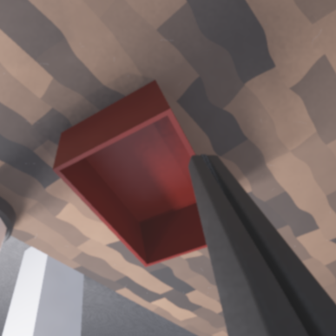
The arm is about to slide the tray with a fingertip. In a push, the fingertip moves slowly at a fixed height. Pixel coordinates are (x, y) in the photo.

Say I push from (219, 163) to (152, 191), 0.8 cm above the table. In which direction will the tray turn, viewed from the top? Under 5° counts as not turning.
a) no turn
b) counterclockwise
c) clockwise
c
